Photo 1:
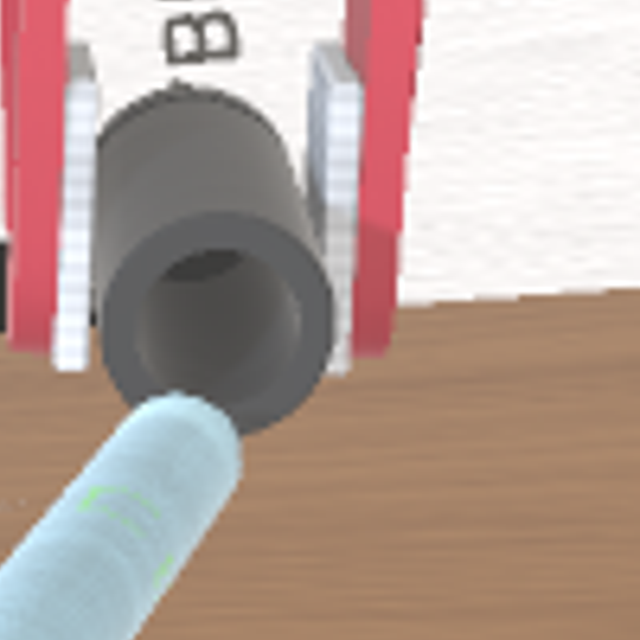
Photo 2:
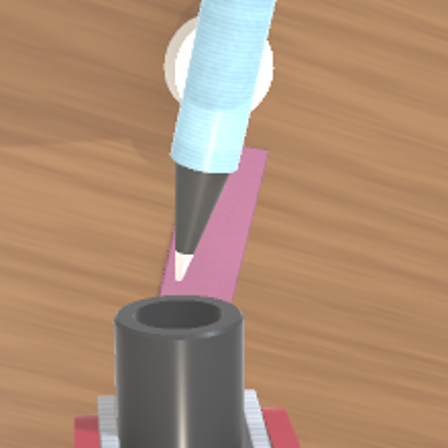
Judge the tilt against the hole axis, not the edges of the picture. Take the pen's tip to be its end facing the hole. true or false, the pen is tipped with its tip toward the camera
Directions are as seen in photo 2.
false

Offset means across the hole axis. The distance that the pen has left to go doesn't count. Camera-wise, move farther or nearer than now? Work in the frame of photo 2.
Nearer

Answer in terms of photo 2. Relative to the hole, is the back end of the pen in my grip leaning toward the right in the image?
Yes

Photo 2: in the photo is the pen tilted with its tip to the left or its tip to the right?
left
